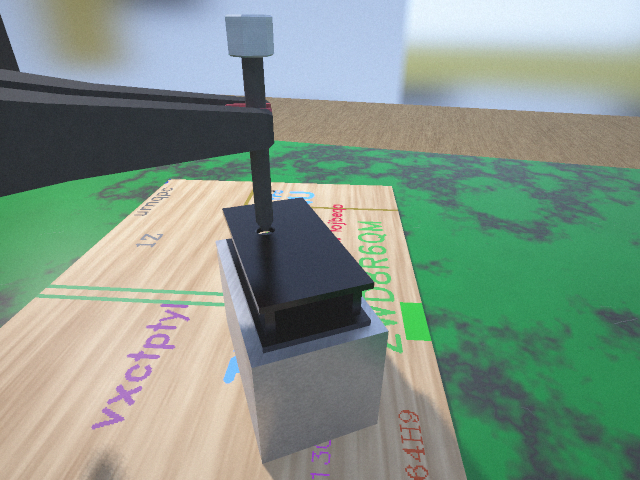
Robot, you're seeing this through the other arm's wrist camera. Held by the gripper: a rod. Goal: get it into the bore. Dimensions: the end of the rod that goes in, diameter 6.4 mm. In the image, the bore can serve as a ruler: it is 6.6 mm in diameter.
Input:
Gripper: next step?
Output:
It's lined up and straight, so push it straight in.
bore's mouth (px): (265, 230)
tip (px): (265, 229)
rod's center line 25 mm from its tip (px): (260, 164)
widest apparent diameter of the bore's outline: 18 px
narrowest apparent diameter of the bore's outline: 8 px
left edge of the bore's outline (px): (256, 230)
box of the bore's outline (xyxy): [256, 226, 274, 234]
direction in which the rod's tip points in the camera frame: [0.00, 0.87, 0.49]
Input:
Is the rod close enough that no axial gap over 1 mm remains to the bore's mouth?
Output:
yes
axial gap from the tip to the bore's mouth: 0.2 mm
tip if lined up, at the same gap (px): (265, 229)
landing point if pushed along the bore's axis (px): (265, 230)
